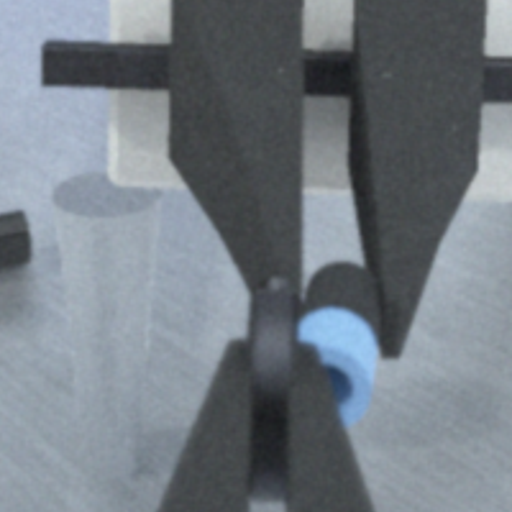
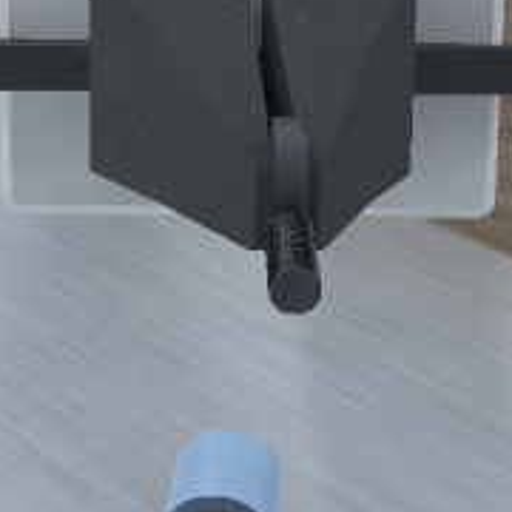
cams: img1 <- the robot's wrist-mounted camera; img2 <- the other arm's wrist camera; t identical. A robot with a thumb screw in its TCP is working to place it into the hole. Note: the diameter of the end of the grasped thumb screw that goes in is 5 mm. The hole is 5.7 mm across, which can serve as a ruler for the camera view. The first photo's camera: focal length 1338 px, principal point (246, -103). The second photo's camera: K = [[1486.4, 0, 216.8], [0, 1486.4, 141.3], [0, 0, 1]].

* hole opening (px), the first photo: (326, 388)
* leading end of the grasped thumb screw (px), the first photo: (273, 300)
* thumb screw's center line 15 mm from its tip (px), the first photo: (271, 380)
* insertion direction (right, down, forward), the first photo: [0.16, -0.14, 0.98]
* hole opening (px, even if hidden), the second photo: (228, 472)
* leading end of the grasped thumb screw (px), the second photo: (295, 293)
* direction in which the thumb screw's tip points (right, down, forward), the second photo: [0.01, 0.43, -0.90]
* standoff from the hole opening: 9 mm
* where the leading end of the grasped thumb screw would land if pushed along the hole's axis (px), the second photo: (288, 349)
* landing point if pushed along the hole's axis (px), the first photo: (285, 262)
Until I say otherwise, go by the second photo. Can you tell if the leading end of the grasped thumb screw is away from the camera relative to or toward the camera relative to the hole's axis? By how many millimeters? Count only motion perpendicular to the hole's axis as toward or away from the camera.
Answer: 14 mm toward
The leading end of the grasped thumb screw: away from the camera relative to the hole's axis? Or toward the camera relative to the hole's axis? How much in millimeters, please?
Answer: 14 mm toward
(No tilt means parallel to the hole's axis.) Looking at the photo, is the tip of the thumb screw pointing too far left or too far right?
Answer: It's pointing too far right.
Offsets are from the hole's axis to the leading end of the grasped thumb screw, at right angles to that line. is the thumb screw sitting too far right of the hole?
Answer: yes
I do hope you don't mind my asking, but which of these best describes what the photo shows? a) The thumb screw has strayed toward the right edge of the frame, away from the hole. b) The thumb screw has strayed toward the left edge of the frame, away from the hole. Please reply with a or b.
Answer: a
